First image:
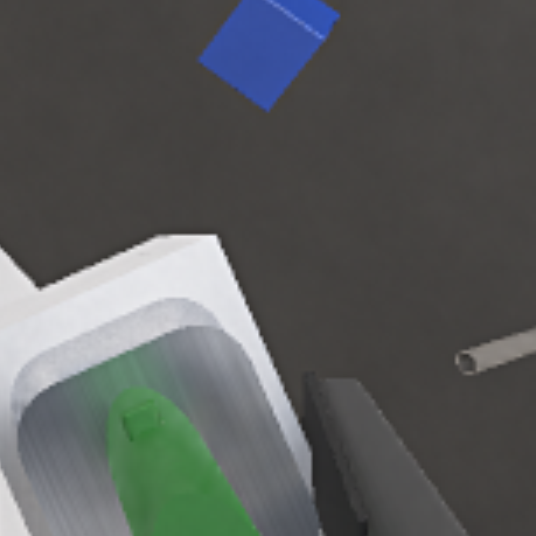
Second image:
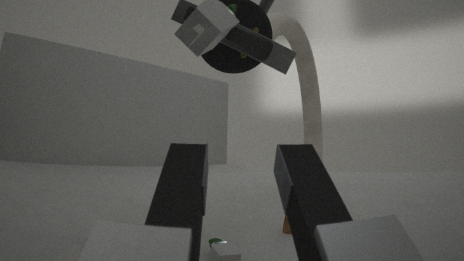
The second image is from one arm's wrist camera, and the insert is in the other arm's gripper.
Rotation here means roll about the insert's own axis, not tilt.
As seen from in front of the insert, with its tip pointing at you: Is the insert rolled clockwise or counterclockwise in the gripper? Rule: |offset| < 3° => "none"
clockwise
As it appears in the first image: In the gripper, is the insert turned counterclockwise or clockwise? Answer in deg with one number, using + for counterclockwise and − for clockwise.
+21
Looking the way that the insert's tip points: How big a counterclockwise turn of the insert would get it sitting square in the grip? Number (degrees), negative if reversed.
-21
